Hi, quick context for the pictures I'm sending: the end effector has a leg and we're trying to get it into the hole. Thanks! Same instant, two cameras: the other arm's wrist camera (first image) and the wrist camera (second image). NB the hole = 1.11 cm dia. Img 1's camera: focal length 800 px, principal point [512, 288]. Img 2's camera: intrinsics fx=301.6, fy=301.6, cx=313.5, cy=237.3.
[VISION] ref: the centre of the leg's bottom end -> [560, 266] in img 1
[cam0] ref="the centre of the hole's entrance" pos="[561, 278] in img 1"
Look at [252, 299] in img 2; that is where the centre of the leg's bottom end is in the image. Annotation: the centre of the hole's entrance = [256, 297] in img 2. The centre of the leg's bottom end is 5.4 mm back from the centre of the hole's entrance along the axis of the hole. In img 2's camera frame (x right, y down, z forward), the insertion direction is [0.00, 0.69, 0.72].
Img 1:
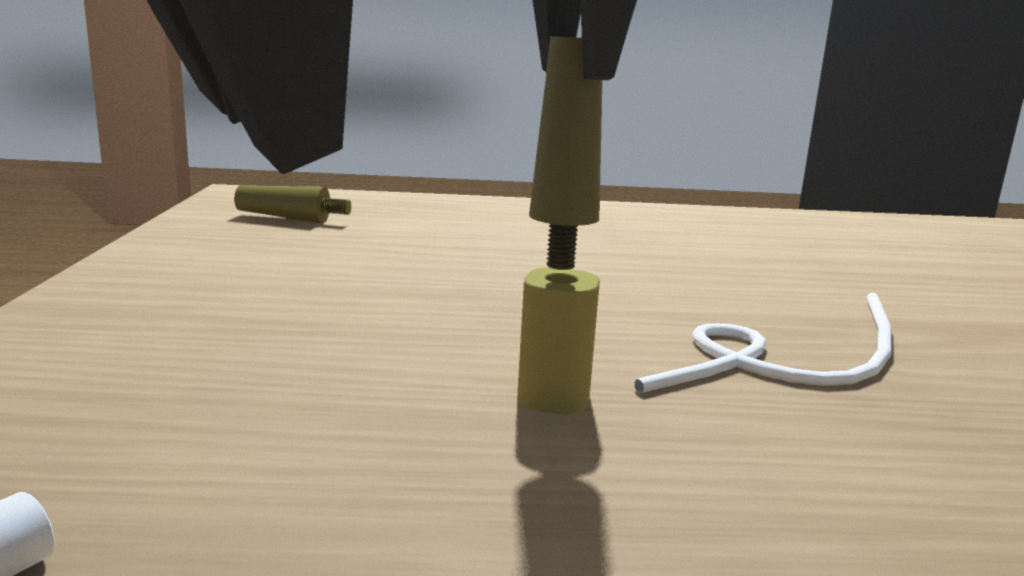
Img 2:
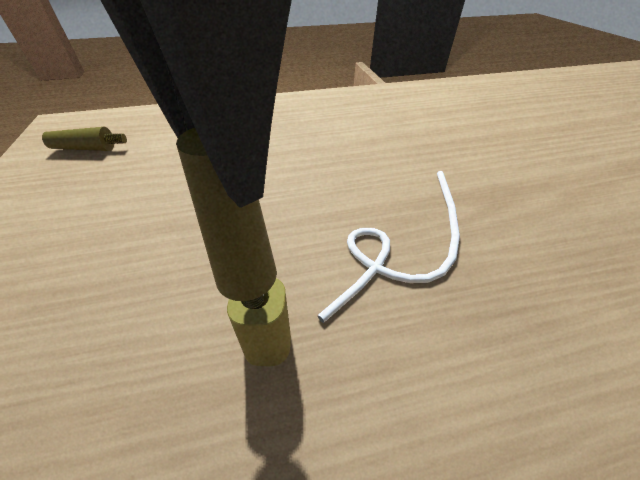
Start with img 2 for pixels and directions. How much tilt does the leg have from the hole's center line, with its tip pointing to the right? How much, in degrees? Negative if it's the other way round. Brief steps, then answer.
Tip at [252, 299]
50 mm back along its center line: [228, 209]
If it were straight, that would be at [228, 209]
The difference has a component of 0.0 px to the left
At about 3.38 px/mm, that's 0.0 / 3.38 = 0.0 mm
Its rear end leans asin(0.0 / 50) = 0° that way
Answer: 0

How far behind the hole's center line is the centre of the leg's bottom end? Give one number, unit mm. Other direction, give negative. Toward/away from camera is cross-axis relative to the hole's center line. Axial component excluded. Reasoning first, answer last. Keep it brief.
Img 2: tip at [252, 299], hole at [256, 297]
Img 1: tip at [560, 266], hole at [561, 278]
Let g be the gap along the axis, d the offset away from img 2's camera, and s the offset to the right in img 2
s ≈ -1.6 mm
In img 2 it looks -0.2 mm out along the axis: 0.56 g + 0.83 d + 0.01 s = -0.2
In img 1 it looks 3.9 mm out along the axis: 0.96 g + 0.29 d + 0.06 s = 3.9
Solving: g = 5.3 mm, d = -3.8 mm
Answer: -3.8

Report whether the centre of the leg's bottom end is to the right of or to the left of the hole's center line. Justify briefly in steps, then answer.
Tip at [252, 299], hole at [256, 297]
Gap along the axis ≈ 5.4 mm
Pushed straight in, it lands at [254, 305]
Its miss has a component of 3.6 px to the left
Scale that way ≈ 2.33 px/mm
Offset = 3.6 / 2.33 = 1.5 mm
Answer: left

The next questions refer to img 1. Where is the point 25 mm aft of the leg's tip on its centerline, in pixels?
[565, 192]

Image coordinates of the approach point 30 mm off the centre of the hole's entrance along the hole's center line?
[568, 191]

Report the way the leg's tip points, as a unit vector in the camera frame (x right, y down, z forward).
[-0.05, 0.95, 0.31]

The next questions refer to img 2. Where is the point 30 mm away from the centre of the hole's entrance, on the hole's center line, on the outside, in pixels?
[245, 253]

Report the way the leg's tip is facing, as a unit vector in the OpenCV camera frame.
[0.00, 0.69, 0.72]

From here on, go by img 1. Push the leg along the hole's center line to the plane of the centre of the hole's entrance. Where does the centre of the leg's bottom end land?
[559, 281]
